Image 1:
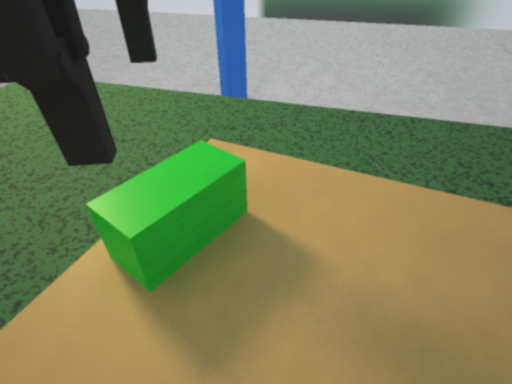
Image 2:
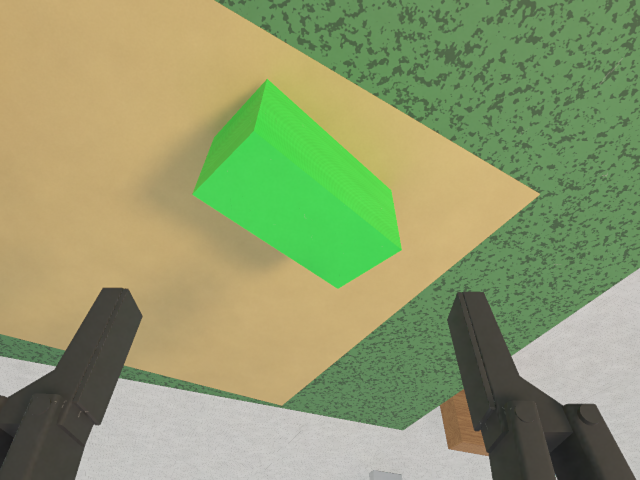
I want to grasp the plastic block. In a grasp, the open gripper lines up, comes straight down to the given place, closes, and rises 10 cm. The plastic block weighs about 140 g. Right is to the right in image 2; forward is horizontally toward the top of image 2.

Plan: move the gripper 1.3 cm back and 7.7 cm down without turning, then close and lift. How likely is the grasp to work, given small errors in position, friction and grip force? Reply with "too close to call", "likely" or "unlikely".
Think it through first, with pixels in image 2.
Open fingertips: (199, 187) and (411, 189)
Their height above the table: 2.0 cm
Way in: clear.
The fingers overlap it by 2.5 cm from their tips.
Width at the pads: 7.2 cm
Once gripped, the pads press on it about 15° from head-on.
Weight: about 140 g
Center of mass: (305, 192), 0.1 cm horizontally from the middle of where it's gripped
The pads can hold that.
Answer: likely

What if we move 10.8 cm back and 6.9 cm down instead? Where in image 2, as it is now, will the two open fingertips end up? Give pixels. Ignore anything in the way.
(227, 317) and (388, 319)

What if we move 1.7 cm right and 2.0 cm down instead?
(203, 257) and (488, 260)
